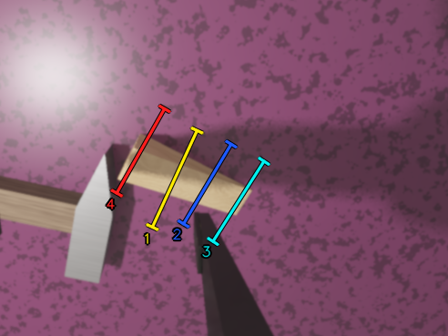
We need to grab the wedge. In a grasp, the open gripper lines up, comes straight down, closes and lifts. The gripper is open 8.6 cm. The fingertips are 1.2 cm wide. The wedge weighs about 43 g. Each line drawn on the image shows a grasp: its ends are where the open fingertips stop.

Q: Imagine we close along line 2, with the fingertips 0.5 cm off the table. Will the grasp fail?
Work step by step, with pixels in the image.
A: Open fingertips: (183, 223) and (231, 144)
Way in: clear.
The fingers overlap it by 1.4 cm from their tips.
Width at the pads: 2.6 cm
Once gripped, the pads press on it head-on.
Weight: about 43 g
Center of mass: (173, 172), 3.3 cm horizontally from the middle of where it's gripped
The pads can hold that.
Answer: No
